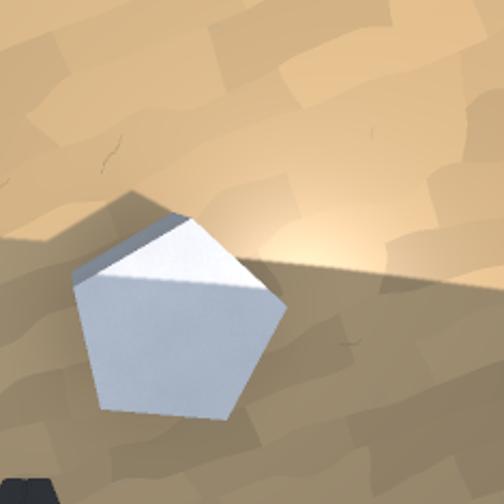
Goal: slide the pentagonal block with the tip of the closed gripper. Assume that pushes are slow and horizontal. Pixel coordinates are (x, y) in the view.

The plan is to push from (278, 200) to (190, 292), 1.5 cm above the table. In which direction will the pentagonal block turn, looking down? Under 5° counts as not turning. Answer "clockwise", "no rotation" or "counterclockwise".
no rotation
